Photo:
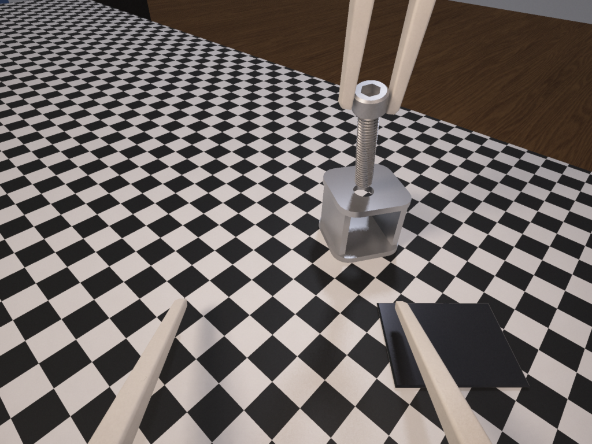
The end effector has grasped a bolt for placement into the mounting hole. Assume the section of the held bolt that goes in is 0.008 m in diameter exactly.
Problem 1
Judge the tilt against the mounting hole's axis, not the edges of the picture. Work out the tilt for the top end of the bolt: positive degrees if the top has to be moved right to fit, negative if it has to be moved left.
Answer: +4°
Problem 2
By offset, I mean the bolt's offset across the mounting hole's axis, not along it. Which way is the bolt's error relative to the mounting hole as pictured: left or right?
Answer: Left
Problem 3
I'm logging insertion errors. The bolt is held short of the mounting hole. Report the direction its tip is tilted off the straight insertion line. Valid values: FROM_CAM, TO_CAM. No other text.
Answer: FROM_CAM
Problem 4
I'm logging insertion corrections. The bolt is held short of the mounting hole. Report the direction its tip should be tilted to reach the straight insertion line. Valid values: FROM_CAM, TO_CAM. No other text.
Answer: TO_CAM
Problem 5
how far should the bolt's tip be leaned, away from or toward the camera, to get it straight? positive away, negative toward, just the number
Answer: -16°
